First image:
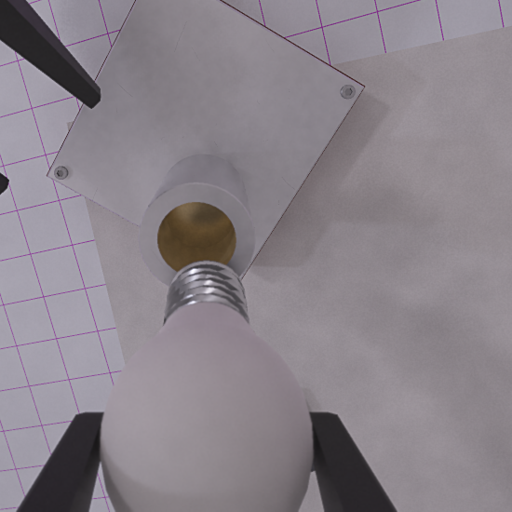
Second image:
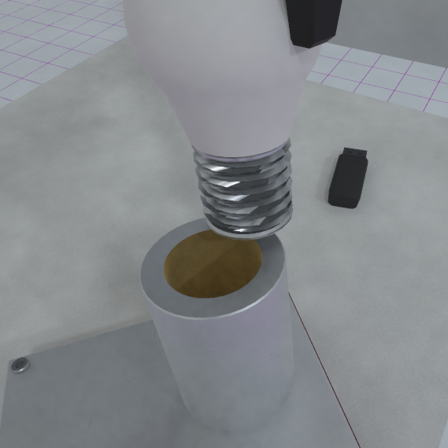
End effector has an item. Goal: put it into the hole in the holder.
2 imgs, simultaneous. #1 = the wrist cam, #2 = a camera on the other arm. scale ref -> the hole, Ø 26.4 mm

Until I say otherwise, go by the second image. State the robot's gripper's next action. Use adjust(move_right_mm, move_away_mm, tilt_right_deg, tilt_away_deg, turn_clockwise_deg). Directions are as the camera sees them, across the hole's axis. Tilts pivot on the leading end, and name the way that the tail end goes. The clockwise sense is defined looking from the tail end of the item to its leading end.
adjust(-12.0, -13.3, -1, -3, 0)
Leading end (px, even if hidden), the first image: (206,293)
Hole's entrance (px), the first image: (196,240)
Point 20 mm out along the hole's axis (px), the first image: (192,265)
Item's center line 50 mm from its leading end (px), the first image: (206,415)
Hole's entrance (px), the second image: (213,260)
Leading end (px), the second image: (249,214)
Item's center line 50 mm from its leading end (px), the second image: (229,35)
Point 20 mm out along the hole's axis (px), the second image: (200,201)
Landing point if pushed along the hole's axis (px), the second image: (250,222)
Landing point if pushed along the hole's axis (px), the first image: (206,289)
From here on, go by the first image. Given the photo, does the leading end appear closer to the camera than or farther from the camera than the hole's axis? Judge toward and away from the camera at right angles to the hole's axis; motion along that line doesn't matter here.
Farther
